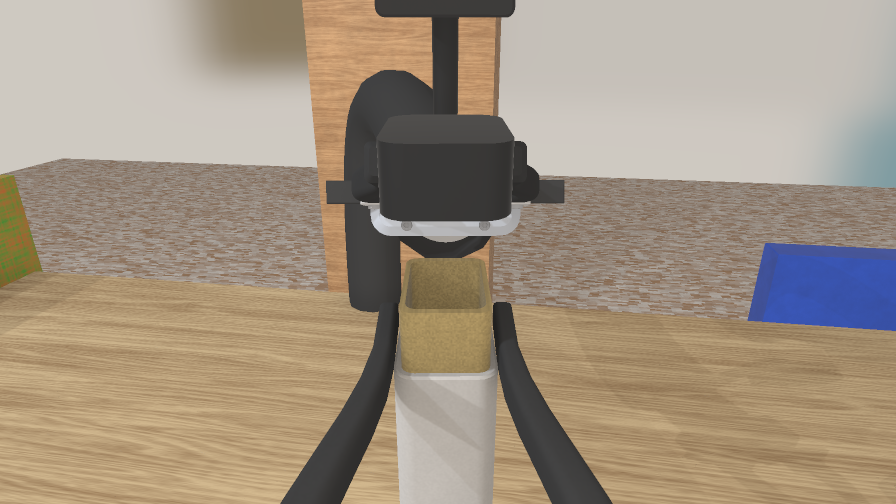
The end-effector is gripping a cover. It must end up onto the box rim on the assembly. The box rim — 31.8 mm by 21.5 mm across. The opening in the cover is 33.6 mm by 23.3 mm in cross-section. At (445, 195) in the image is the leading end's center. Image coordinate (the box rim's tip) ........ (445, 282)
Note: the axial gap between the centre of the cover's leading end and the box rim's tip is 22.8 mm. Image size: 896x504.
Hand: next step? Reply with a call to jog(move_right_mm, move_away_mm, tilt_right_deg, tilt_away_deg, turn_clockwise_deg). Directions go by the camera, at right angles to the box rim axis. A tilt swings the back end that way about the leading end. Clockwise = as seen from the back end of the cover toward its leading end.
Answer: jog(0.0, -0.1, 0, 0, 0)

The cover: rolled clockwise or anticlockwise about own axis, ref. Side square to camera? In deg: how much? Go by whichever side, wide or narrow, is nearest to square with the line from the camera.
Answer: 0 degrees
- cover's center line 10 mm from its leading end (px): (445, 153)
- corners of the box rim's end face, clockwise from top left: (407, 258), (484, 258), (493, 312), (397, 313)
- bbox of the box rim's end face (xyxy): [397, 258, 493, 313]
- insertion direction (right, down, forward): [0.00, 0.93, 0.38]
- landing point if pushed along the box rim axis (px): (445, 282)
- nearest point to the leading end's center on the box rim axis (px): (445, 195)
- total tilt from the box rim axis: 0 degrees
